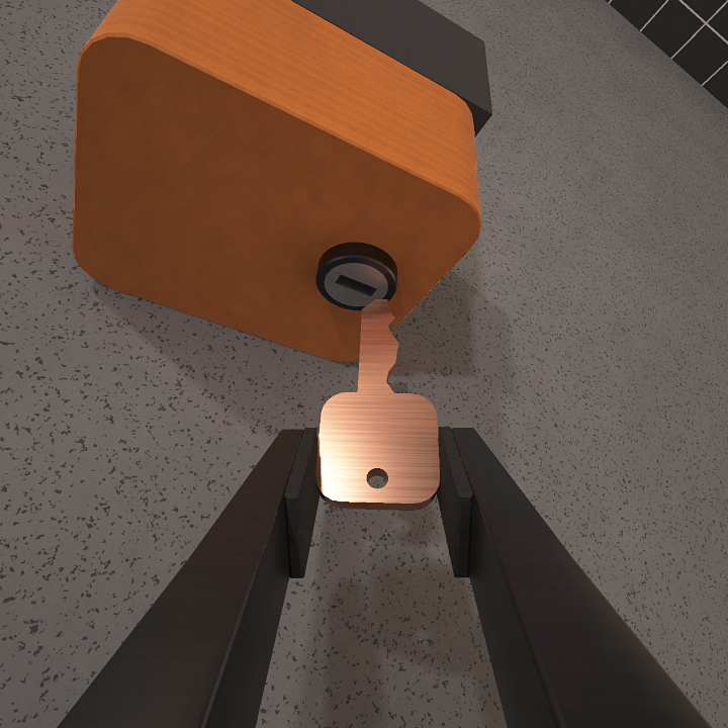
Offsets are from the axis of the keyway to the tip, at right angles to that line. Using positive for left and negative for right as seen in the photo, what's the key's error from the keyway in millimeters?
-6.3 mm
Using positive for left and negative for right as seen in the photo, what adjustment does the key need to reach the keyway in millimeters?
+6.3 mm
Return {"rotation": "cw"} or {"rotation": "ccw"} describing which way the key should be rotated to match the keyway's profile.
{"rotation": "cw"}
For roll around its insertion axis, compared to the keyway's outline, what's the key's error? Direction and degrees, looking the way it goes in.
Counterclockwise 28°
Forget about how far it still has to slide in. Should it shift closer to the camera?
Yes
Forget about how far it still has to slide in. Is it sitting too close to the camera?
No
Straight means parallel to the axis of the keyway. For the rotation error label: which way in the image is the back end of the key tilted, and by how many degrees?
Right, 2°
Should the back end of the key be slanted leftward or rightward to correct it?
It should be slanted leftward.
